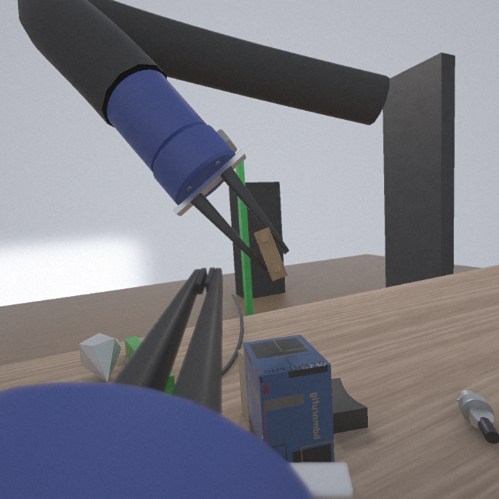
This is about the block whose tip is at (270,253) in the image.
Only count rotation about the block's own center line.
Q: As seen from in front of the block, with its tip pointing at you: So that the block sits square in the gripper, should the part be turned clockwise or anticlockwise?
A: Anticlockwise
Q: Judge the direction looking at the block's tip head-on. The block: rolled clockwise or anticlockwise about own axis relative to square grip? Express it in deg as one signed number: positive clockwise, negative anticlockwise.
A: 19
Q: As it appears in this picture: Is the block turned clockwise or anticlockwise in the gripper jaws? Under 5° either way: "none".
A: Clockwise
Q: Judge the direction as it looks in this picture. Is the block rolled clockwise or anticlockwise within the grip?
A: Clockwise
